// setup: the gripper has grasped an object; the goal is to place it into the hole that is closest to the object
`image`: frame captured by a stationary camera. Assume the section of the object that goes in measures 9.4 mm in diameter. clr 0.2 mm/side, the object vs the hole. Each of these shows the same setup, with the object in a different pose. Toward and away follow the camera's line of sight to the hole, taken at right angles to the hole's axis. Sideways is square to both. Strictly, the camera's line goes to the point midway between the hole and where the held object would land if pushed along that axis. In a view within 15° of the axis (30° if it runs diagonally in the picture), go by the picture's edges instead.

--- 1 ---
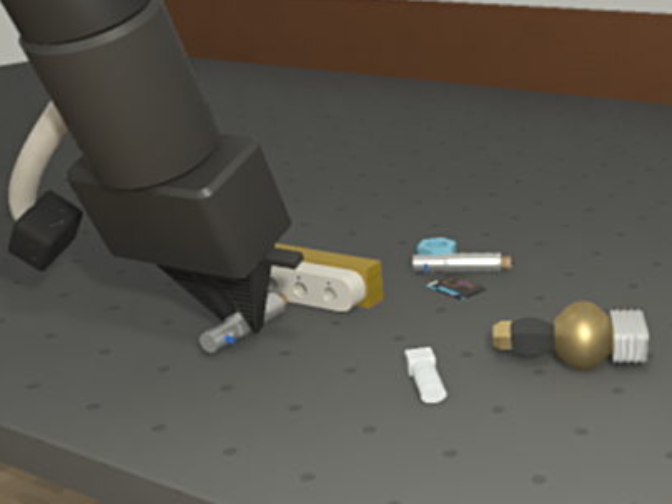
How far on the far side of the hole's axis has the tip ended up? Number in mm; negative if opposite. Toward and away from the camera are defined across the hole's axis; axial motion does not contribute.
0.0
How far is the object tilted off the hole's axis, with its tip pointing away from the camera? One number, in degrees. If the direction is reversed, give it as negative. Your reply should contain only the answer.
0
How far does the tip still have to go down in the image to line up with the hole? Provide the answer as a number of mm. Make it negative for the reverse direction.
0.0
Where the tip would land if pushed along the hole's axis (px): [300, 289]

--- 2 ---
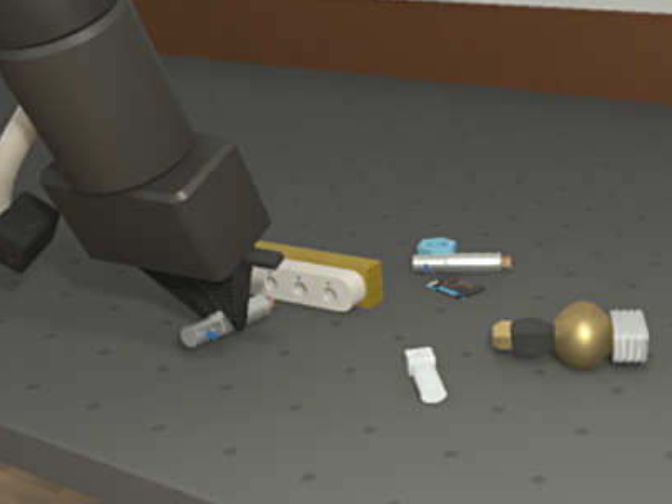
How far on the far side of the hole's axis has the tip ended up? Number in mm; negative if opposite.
+3.6
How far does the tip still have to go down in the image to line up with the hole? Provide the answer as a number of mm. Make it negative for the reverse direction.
+2.8
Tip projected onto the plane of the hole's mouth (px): [294, 287]

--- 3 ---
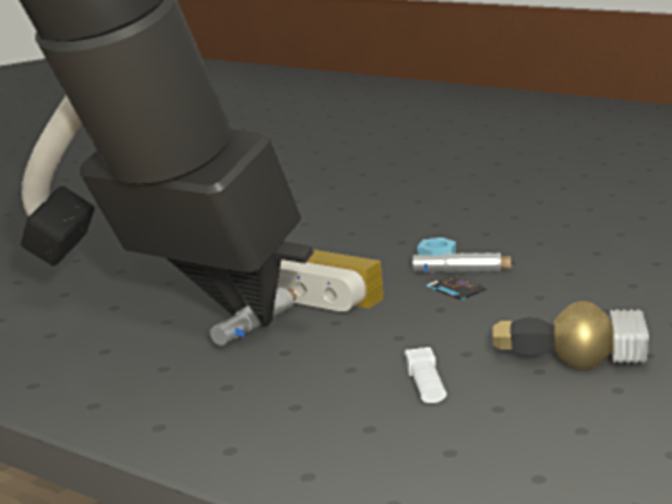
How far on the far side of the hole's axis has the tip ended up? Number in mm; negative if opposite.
0.0
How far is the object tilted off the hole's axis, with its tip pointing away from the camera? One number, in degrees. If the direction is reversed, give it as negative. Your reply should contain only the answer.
0
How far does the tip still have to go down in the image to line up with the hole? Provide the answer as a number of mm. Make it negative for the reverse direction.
0.0
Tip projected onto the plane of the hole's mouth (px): [300, 289]

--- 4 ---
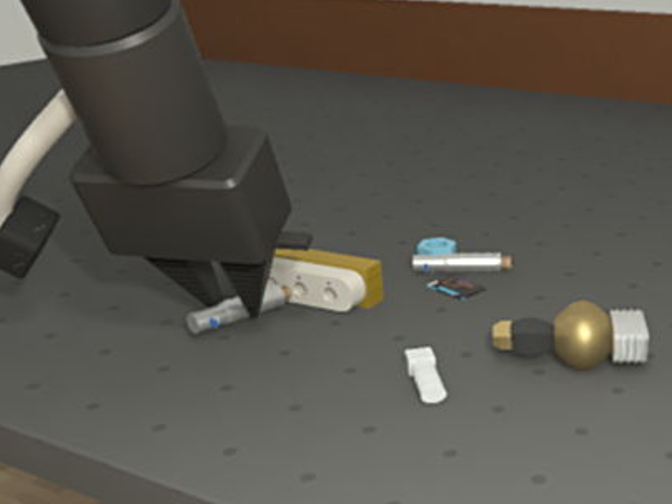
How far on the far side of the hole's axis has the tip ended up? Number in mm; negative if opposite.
+3.9
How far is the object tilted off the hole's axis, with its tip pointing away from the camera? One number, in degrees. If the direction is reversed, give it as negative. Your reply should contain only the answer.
-12
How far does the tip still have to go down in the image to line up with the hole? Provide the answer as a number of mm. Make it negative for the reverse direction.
+2.6
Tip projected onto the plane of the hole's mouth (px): [294, 288]

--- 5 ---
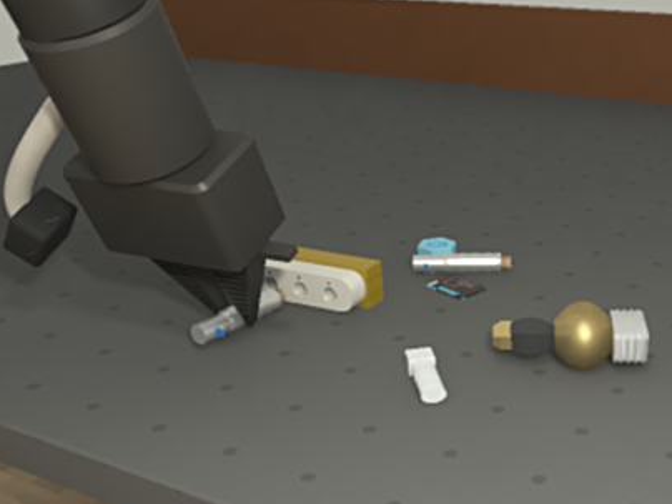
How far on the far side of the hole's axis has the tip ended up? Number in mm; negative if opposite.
+5.6
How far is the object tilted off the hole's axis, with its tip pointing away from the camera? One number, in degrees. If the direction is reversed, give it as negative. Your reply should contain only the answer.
-5
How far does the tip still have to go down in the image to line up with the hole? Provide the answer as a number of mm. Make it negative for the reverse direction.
+3.3
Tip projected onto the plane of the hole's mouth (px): [292, 288]

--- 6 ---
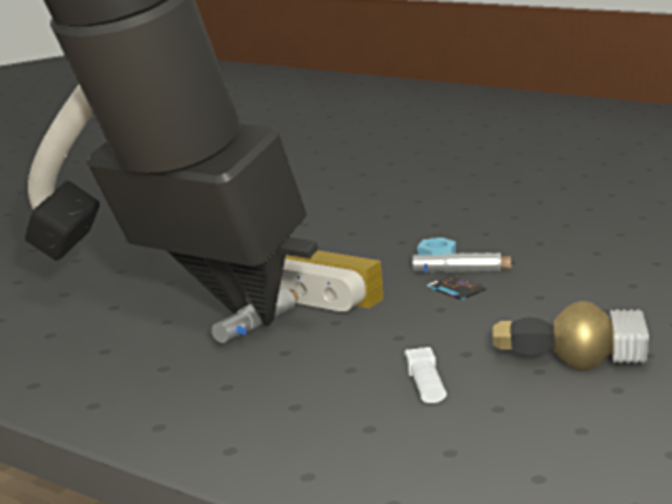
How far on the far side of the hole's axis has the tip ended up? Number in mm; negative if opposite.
-0.9
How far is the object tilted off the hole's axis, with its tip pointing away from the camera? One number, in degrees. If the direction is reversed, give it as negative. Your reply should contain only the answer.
+1
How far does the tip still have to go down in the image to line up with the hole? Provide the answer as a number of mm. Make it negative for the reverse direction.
-1.1
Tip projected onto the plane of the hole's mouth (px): [301, 290]

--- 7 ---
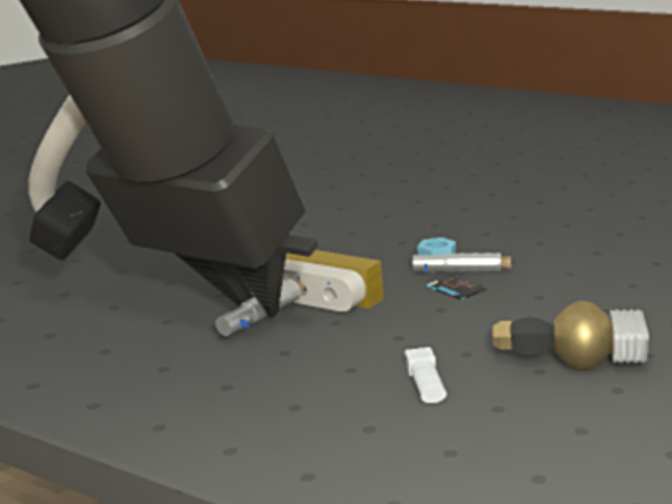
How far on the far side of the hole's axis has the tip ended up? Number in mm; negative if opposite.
-1.8
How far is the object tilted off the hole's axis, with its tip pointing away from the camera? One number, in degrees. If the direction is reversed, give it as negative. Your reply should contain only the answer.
-3
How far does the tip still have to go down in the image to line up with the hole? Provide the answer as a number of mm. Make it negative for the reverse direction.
+2.3
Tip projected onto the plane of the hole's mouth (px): [300, 285]

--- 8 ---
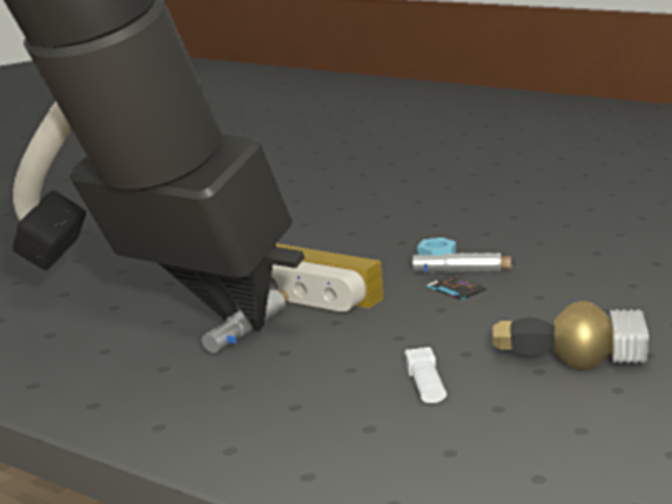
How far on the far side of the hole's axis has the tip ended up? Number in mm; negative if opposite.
+3.0
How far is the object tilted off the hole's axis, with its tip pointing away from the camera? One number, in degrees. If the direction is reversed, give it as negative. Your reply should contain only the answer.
-2
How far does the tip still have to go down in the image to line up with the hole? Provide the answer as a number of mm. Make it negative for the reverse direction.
+2.0
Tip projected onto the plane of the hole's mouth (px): [295, 288]
